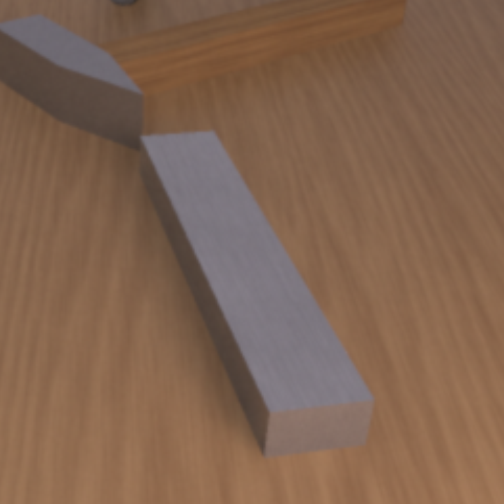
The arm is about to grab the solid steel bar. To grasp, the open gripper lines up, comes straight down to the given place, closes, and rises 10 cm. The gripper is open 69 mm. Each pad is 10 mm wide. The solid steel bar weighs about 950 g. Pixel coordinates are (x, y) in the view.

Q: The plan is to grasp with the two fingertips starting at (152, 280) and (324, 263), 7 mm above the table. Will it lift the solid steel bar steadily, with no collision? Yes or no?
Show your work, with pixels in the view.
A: Way in: clear.
The fingers overlap it by 12 mm from their tips.
Width at the pads: 33 mm
Once gripped, the pads press on it head-on.
Weight: about 950 g
Center of mass: (234, 265), 1 mm horizontally from the middle of where it's gripped
The pads can hold that.
Answer: Yes
